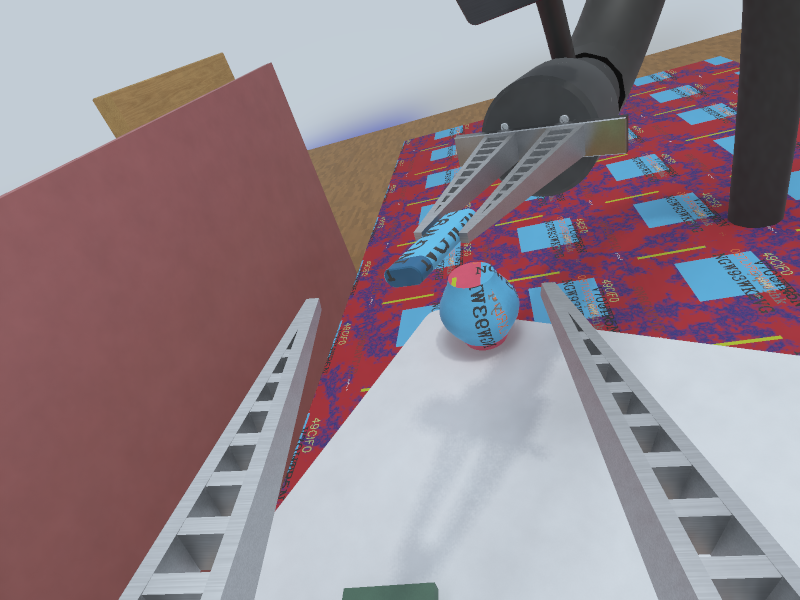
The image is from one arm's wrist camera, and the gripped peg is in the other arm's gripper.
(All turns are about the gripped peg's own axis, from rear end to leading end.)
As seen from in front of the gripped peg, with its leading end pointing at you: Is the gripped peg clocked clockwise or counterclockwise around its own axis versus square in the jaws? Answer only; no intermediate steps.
Counterclockwise

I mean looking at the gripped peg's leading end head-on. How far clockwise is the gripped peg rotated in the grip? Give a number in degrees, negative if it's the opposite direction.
-11

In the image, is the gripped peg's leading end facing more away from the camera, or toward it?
Toward
